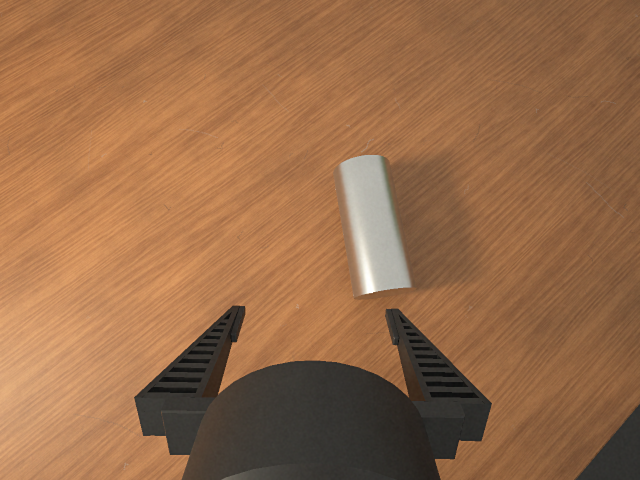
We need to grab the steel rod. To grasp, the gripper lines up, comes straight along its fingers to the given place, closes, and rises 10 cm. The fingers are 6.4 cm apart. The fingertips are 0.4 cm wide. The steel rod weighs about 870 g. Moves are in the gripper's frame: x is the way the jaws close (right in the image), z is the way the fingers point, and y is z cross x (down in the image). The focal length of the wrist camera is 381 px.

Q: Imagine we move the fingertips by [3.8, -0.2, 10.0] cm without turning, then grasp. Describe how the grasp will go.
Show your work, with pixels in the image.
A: Open fingertips: [325, 225] and [417, 227]
Their height above the table: 1.1 cm
Way in: clear.
The fingers overlap it by 3.9 cm from their tips.
Width at the pads: 4.1 cm
Once gripped, the pads press on it about 10° from head-on.
Weight: about 870 g
Center of mass: [372, 228]
The pads can hold that.
Answer: It's held firmly, and lifts cleanly.
